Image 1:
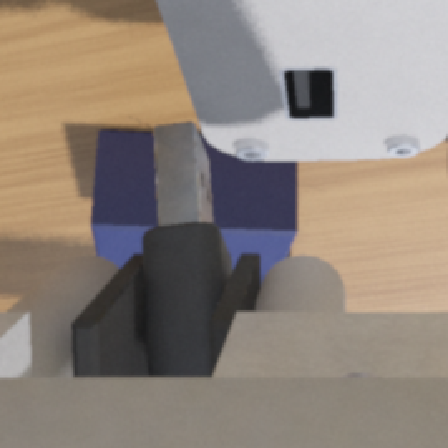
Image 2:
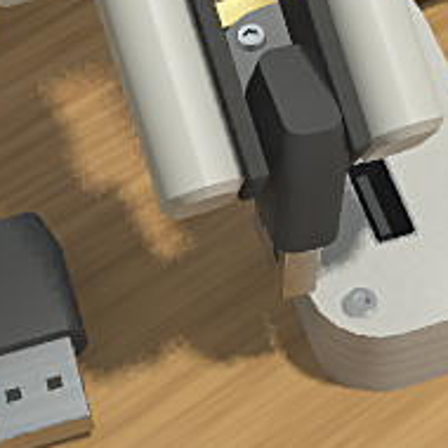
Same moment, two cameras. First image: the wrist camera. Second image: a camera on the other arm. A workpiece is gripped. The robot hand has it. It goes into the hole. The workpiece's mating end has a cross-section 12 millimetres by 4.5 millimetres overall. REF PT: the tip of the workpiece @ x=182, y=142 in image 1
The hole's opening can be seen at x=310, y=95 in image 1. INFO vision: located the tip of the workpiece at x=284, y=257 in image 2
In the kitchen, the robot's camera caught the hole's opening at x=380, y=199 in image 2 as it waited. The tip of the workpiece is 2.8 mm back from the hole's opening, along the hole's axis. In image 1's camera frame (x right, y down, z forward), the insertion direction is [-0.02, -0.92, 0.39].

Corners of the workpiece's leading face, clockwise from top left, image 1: x=152, y=124, x=194, y=119, x=208, y=159, x=171, y=163
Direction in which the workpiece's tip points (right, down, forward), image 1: [-0.12, -0.92, 0.38]
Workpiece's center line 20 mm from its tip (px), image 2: x=293, y=157
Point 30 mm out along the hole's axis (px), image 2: x=380, y=47
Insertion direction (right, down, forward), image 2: [0.03, 0.56, 0.83]
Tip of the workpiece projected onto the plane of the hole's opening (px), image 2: x=285, y=269
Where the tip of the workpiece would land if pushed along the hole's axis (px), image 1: x=183, y=120
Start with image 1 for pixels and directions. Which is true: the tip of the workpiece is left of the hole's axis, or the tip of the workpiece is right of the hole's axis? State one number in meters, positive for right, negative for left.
-0.0141
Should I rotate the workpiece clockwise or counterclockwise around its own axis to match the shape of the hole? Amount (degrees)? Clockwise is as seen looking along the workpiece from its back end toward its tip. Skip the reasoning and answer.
0°
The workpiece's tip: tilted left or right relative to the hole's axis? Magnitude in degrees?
6° left
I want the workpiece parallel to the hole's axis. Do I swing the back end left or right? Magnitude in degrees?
6° left
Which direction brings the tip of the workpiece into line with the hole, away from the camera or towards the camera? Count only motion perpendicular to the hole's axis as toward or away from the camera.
Towards
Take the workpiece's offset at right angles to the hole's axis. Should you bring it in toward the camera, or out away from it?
In toward the camera
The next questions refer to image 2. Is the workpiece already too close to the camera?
Yes
